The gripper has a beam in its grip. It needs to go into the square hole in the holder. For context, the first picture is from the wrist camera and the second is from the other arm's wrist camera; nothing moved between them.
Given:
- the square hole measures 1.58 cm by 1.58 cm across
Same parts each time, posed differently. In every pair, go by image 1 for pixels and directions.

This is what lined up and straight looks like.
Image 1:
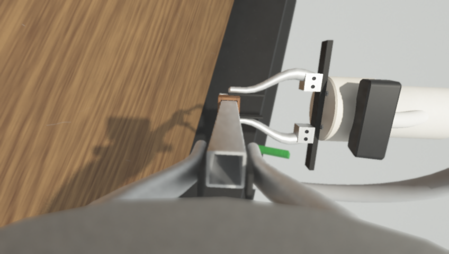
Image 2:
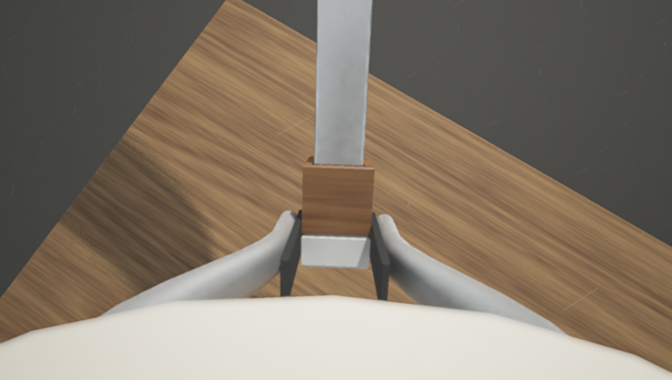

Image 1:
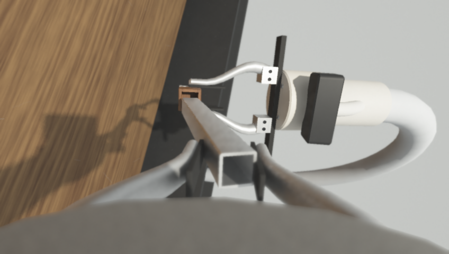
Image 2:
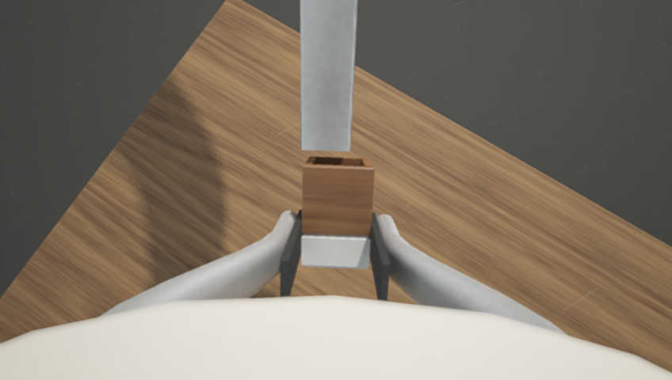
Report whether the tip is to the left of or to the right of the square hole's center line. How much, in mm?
0 mm

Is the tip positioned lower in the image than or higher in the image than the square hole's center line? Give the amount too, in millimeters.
4 mm lower

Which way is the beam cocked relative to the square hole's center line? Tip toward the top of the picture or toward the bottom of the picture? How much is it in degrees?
0.4° up
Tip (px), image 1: (189, 105)
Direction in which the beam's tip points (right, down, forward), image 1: [-0.27, -0.27, 0.92]

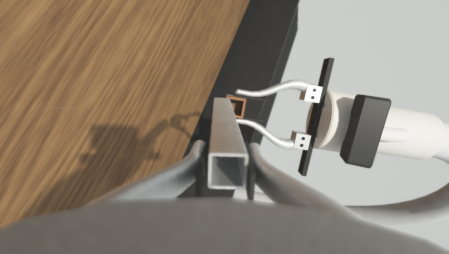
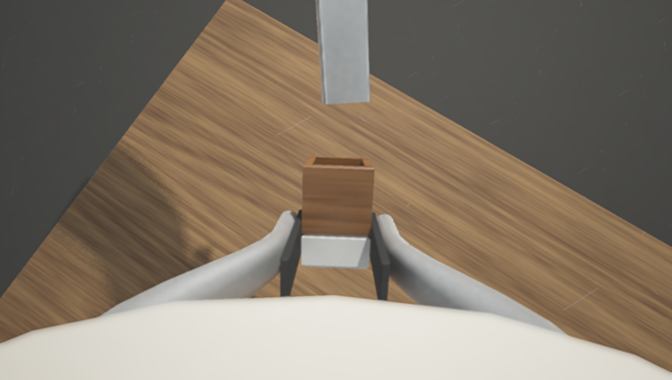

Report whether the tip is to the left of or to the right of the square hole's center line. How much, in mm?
13 mm left

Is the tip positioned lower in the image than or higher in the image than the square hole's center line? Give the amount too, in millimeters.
4 mm higher

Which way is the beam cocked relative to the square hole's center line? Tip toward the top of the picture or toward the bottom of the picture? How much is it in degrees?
5.6° up
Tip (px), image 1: (221, 105)
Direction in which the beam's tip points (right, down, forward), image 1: [-0.03, -0.27, 0.96]

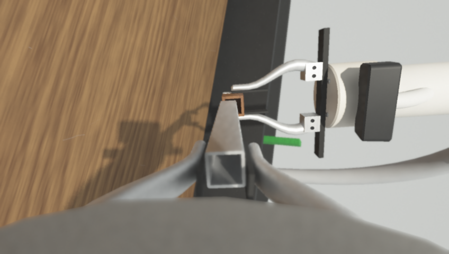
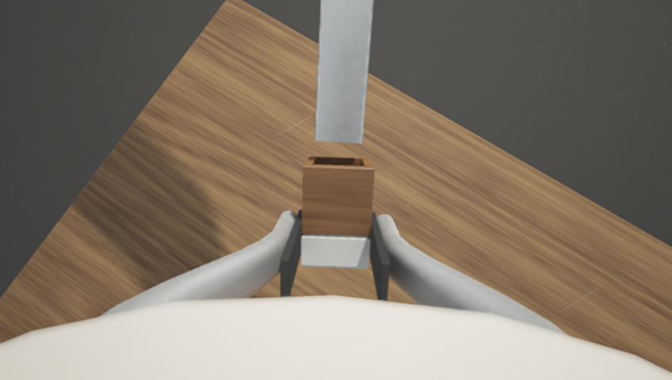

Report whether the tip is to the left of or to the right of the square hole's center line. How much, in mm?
4 mm left

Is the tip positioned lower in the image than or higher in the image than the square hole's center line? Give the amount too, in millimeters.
1 mm lower

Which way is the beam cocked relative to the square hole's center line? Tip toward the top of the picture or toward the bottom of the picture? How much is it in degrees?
1.5° down
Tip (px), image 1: (228, 108)
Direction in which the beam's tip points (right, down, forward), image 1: [0.03, -0.25, 0.97]

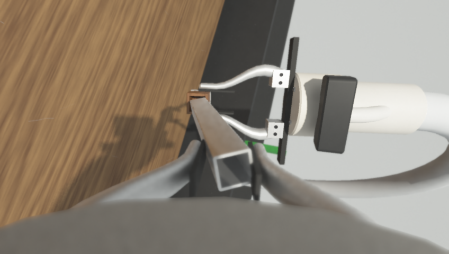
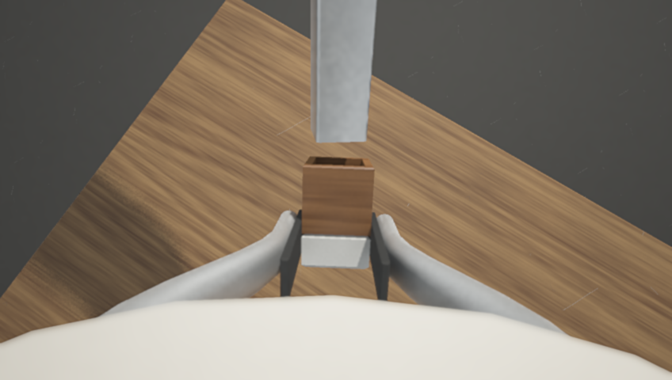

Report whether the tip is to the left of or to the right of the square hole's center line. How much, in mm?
3 mm right

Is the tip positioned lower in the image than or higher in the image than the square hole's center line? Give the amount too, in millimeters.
1 mm lower

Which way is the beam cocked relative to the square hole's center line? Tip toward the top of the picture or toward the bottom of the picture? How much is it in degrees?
0.5° up
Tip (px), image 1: (199, 106)
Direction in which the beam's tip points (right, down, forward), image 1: [-0.20, -0.26, 0.94]

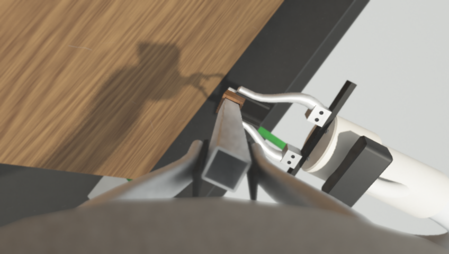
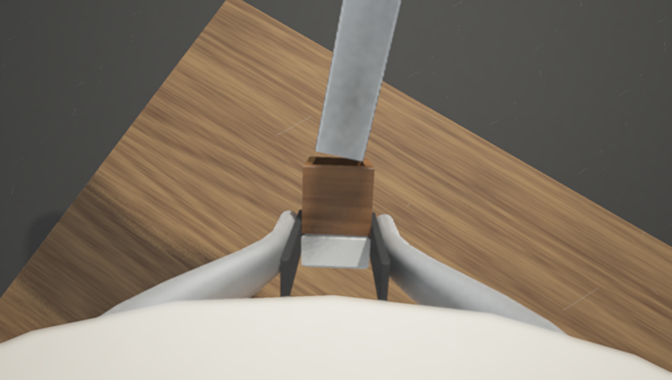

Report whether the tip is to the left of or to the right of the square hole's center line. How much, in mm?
0 mm

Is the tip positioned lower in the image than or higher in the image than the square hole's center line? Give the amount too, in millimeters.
0 mm

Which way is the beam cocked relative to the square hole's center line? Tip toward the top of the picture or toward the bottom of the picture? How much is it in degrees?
6.1° down
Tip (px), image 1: (228, 108)
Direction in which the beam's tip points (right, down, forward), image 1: [0.03, -0.25, 0.97]
